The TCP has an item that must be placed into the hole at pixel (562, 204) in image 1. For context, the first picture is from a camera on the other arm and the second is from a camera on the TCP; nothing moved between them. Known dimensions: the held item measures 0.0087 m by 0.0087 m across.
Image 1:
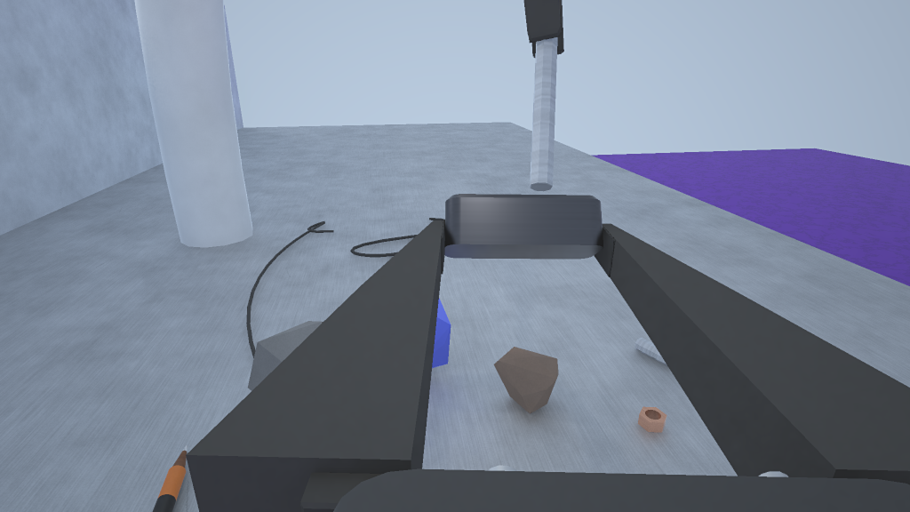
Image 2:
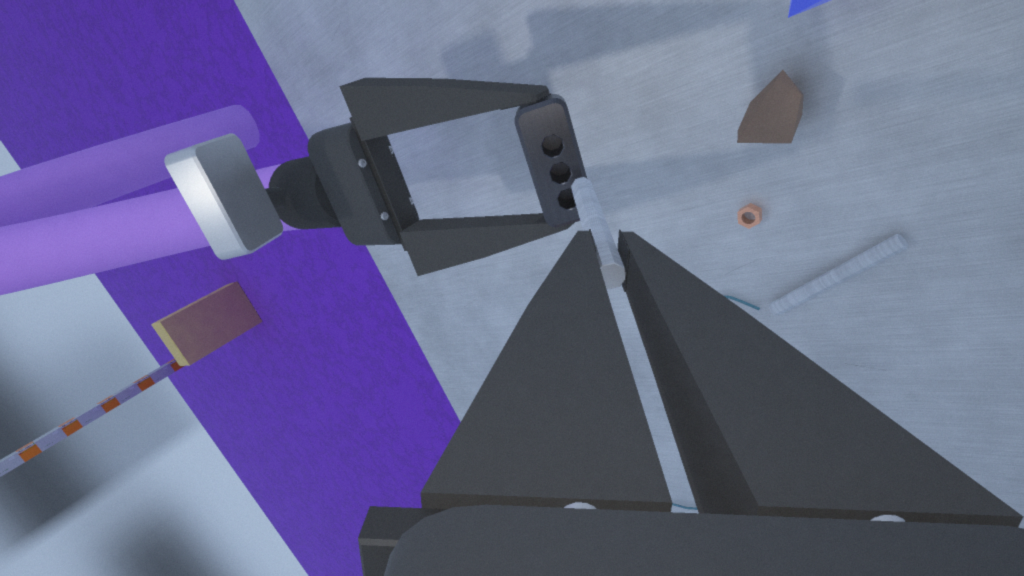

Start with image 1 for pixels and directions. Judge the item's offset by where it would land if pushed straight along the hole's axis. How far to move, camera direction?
5.9 mm toward the camera.
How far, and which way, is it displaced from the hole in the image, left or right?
7.9 mm left
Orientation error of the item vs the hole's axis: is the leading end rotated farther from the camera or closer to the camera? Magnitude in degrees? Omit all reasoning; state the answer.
1.8° closer
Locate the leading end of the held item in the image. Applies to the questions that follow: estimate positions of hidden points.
(541, 187)
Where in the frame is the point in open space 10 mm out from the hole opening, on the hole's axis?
(561, 179)
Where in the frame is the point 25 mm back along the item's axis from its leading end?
(543, 130)
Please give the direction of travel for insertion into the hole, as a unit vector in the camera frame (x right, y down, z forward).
[0.00, 0.98, -0.21]
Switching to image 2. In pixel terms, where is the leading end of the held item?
(581, 187)
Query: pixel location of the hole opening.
(568, 199)
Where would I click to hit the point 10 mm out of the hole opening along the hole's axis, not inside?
(569, 205)
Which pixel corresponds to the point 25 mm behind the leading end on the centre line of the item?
(588, 207)
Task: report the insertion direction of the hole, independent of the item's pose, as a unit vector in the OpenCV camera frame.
[0.05, -0.42, 0.91]
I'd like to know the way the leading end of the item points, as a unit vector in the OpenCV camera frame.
[0.01, -0.48, 0.88]
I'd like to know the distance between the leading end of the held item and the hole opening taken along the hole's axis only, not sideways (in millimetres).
9.6
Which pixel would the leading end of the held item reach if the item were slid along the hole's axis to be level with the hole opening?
(580, 181)
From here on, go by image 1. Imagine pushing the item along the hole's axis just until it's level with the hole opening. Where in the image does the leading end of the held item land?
(541, 210)
